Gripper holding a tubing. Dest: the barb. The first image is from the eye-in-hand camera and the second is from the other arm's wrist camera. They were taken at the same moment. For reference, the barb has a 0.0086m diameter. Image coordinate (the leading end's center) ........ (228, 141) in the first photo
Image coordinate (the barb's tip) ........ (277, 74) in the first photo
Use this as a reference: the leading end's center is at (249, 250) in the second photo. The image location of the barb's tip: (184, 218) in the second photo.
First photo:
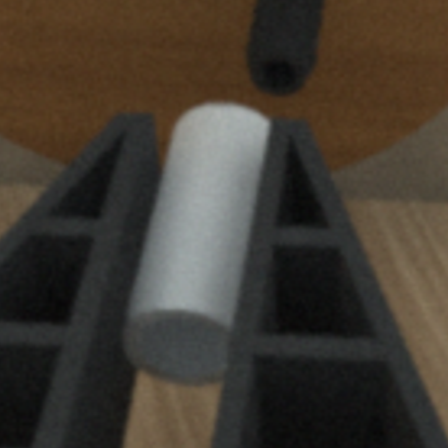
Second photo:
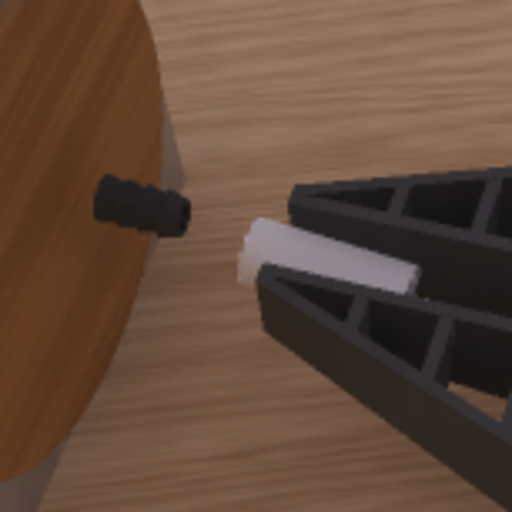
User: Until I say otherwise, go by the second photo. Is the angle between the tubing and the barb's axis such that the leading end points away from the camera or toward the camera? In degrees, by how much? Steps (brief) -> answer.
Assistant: If it were straight, the tubing would be seen about 74° from end-on
It's seen about 75° from end-on
Its tail end leans 75 - 74 = 1° away from the camera, so its leading end points toward the camera
So: 1° toward

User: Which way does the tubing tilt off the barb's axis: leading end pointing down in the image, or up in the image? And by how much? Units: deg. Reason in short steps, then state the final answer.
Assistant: Leading end at (249, 250)
10 mm back along its center line: (304, 267)
If it were straight, that would be at (304, 265)
The difference has a component of 2.9 px down in the image
At about 5.93 px/mm, that's 2.9 / 5.93 = 0.5 mm
Its tail end leans asin(0.5 / 10) = 3° that way, so its leading end points up in the image
So: 3° up

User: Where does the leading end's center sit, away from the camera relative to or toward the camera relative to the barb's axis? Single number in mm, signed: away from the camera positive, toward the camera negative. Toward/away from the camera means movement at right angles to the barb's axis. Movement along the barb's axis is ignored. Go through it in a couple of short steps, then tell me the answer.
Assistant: The second photo: leading end at (249, 250), barb at (184, 218)
The first photo: leading end at (228, 141), barb at (277, 74)
Let g be the gap along the axis, d the offset away from the second photo's camera, and s the offset downward in the second photo
s ≈ 2.6 mm
In the second photo it looks 12.0 mm out along the axis: 0.95 g + 0.32 d = 12.0
In the first photo it looks -4.2 mm across the axis (right is positive): 0.65 d - 0.76 s = -4.2
Solving: g = 13.8 mm, d = -3.4 mm
So: -3.4

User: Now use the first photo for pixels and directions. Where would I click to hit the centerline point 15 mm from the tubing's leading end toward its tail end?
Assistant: (205, 243)

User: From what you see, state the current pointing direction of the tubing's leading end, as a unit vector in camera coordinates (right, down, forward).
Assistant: [0.09, -0.67, 0.73]

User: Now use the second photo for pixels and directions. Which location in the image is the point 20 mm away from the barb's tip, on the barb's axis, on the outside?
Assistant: (292, 246)

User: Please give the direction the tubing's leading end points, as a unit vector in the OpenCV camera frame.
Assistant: [-0.94, -0.31, 0.11]

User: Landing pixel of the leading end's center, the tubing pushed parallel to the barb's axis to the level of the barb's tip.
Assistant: (174, 231)

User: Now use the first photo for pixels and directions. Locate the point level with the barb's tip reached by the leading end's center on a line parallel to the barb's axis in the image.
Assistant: (243, 62)
